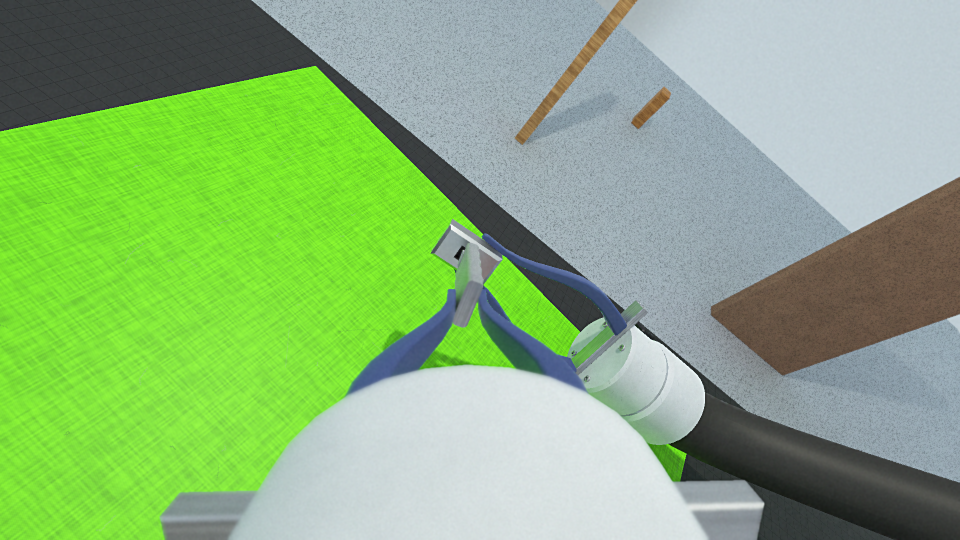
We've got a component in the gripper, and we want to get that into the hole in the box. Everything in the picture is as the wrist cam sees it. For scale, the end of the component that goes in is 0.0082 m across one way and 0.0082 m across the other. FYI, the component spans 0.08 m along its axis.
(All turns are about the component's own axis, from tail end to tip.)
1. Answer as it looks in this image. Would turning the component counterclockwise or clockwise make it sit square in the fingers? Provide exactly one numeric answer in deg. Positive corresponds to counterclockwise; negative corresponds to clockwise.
+22
